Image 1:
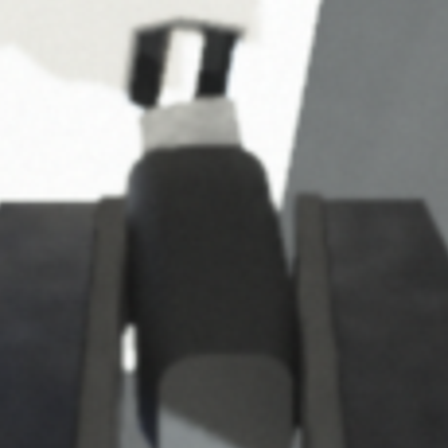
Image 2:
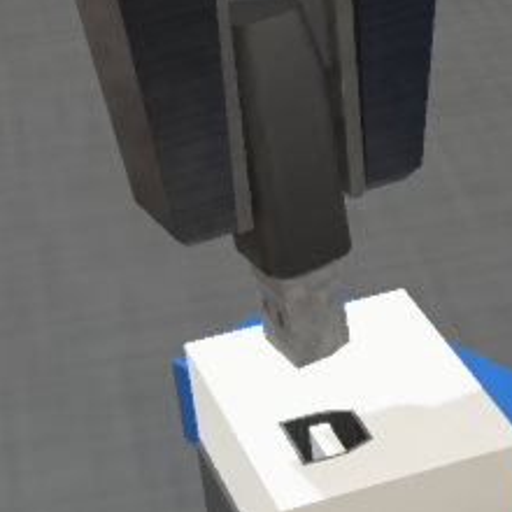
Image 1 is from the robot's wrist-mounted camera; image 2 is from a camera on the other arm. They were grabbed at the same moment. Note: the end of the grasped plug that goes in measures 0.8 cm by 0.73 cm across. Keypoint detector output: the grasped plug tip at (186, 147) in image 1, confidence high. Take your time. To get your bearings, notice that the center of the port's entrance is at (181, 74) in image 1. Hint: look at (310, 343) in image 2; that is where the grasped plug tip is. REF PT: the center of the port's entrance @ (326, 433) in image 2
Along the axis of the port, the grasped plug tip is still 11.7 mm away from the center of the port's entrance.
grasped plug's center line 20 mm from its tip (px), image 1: (204, 271)
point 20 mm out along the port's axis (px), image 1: (182, 183)
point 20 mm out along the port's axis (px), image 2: (309, 280)
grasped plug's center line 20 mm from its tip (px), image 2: (282, 183)
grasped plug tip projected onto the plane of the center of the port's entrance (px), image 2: (320, 430)
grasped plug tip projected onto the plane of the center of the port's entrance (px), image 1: (185, 85)

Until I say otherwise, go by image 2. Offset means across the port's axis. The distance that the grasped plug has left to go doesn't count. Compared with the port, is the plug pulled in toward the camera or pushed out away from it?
Pushed out

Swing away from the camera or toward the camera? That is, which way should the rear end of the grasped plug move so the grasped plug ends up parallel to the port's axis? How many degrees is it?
1 deg away

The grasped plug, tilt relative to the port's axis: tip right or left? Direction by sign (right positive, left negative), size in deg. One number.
3

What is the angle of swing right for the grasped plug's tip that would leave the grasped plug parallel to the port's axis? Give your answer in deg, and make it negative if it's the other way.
-3

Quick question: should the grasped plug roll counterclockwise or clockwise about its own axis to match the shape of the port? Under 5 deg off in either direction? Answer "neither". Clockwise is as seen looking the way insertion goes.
clockwise
